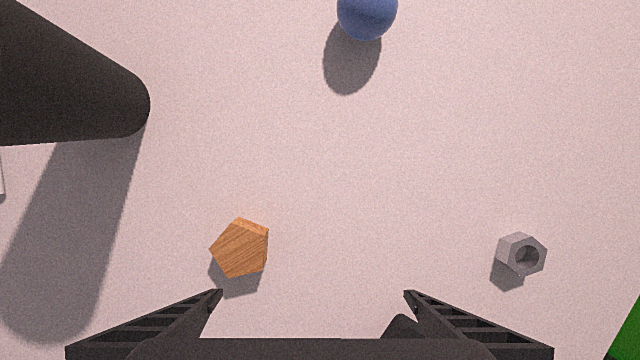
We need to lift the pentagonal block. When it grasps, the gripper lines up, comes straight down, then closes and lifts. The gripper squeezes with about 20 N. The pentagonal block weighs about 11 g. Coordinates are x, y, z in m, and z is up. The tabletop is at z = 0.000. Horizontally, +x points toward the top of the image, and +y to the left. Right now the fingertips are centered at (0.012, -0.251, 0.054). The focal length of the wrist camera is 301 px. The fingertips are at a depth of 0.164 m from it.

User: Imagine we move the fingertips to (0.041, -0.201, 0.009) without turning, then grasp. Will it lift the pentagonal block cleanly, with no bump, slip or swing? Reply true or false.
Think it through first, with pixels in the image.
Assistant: Open fingertips: (168, 221) and (312, 223)
Their height above the table: 0.009 m
Way in: clear.
The fingers overlap it by 0.010 m from their tips.
They only catch its edge, so the first finger pushes it aside.
Answer: false

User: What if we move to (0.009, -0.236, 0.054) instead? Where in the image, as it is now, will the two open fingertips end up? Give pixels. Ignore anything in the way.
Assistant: (194, 297) and (375, 298)

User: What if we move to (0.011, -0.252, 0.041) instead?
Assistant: (232, 283) and (398, 284)

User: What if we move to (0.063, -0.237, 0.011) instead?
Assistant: (218, 189) and (365, 191)

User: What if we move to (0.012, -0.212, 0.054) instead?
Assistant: (151, 292) and (332, 293)

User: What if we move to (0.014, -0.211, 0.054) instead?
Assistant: (149, 290) and (330, 291)

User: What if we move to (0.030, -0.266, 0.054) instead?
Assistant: (249, 260) and (430, 261)
